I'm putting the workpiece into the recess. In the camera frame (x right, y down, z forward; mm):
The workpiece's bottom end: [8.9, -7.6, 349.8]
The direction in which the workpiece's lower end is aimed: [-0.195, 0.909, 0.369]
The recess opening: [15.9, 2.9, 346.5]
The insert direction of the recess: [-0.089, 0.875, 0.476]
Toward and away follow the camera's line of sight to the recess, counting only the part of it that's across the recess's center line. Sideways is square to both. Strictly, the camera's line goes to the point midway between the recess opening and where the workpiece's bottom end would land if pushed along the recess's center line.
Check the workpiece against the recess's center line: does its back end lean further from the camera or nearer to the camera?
Further
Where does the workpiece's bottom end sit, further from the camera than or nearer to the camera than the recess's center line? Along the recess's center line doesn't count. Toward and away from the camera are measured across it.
Further
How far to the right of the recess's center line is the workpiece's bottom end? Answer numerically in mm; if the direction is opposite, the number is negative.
-8.3
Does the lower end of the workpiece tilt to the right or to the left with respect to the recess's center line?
Left
